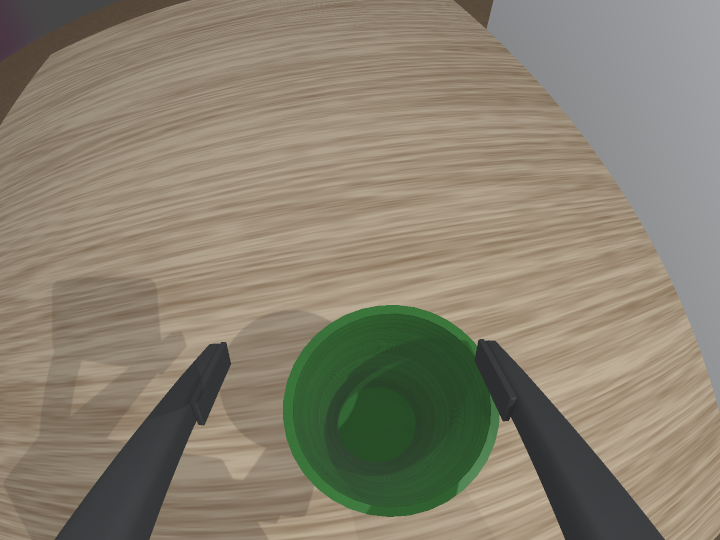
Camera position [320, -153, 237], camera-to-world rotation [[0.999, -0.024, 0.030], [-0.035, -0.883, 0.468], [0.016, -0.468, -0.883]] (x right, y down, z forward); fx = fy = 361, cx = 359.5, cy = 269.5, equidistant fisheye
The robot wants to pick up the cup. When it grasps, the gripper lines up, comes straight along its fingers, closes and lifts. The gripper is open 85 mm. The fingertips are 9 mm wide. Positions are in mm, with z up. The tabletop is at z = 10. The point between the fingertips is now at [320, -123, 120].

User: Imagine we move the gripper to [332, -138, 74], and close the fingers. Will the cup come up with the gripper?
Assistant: Yes

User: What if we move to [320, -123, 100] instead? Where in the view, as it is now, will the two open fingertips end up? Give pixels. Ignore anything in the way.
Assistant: [245, 366] and [460, 363]

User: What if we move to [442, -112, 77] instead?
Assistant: [513, 343] and [635, 330]

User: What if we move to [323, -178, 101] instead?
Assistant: [248, 507] and [479, 501]

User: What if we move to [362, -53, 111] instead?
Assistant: [347, 202] and [523, 206]

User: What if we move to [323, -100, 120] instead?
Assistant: [242, 293] and [473, 290]

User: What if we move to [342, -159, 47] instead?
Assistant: [313, 457] and [476, 448]

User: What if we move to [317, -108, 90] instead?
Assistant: [245, 337] and [441, 335]
